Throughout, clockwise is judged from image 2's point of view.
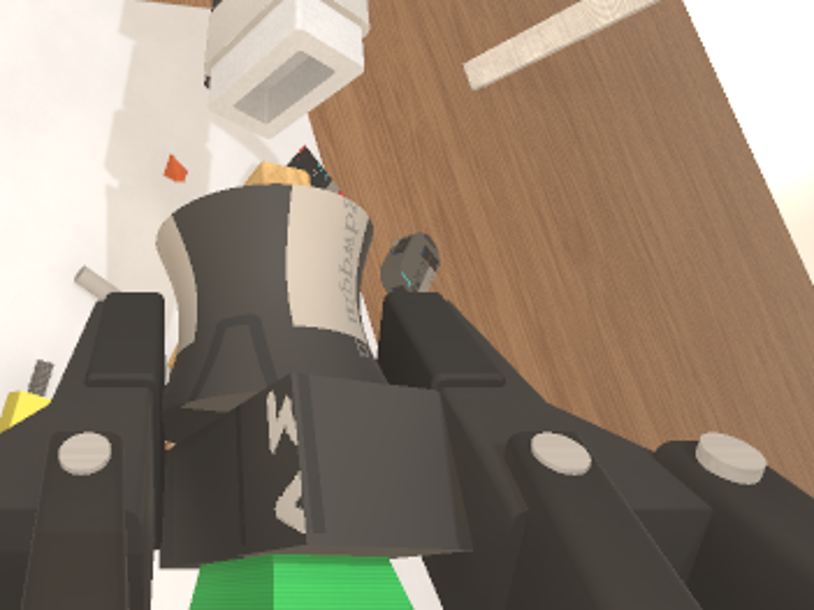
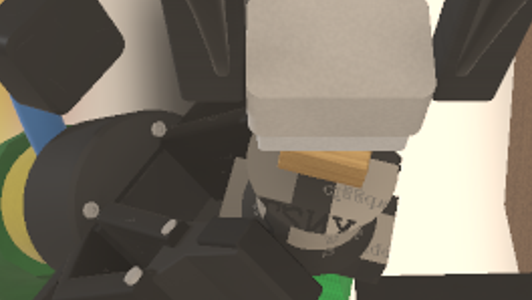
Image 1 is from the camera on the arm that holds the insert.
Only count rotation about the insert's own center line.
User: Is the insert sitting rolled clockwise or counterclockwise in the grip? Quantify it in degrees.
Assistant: 20 degrees counterclockwise
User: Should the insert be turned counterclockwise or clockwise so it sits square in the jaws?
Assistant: Clockwise
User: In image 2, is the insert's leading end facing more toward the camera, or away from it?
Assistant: Toward
